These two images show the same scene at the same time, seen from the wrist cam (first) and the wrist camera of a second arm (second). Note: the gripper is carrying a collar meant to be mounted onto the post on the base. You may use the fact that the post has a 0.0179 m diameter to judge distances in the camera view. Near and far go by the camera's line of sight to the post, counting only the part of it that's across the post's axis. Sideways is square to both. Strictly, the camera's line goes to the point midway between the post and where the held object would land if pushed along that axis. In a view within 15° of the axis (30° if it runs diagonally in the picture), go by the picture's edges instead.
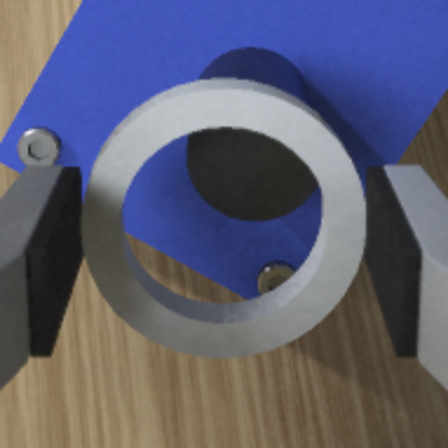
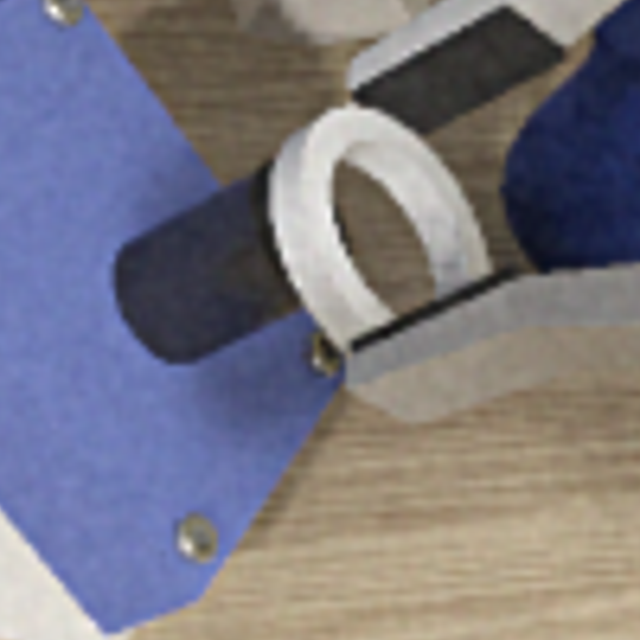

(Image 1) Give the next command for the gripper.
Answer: Move the collar 4 mm to the right and 5 mm nearer to the camera. Then push it straight on.
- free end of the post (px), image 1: [255, 156]
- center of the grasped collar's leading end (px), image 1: [222, 211]
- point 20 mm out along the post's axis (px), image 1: [261, 215]
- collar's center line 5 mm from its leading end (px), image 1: [224, 226]
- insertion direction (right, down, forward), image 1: [0.00, -0.23, 0.97]
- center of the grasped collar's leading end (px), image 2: [367, 253]
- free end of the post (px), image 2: [301, 228]
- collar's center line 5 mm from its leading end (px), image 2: [398, 236]
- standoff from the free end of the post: 7 mm
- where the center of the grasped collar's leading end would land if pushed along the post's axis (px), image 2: [327, 273]
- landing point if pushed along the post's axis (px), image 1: [223, 191]
